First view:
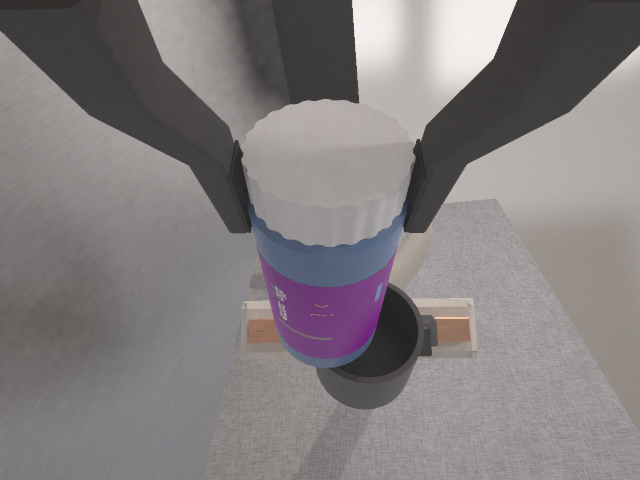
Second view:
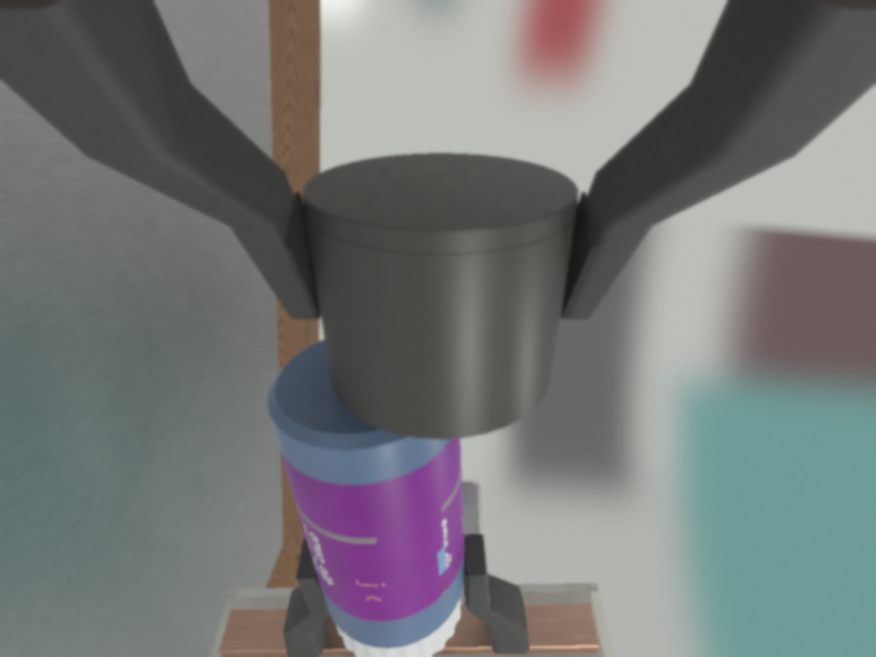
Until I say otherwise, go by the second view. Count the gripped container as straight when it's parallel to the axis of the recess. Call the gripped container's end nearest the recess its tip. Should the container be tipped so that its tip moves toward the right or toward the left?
Its tip should move toward the right.
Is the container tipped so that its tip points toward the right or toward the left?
Its tip points toward the left.
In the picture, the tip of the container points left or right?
left
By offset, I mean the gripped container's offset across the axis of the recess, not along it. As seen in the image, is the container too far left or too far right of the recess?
Too far left
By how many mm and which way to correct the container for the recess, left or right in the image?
17 mm right
